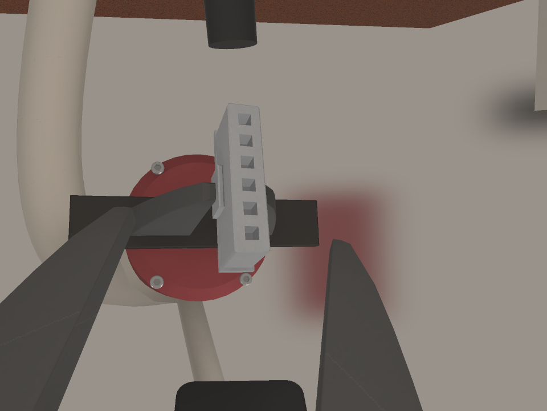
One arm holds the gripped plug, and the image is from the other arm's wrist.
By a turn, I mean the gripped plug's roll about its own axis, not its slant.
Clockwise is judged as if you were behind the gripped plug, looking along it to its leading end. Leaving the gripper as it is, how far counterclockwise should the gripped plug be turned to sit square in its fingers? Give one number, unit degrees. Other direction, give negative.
-1
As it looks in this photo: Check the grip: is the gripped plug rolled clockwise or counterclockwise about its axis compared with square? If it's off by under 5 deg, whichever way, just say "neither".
neither
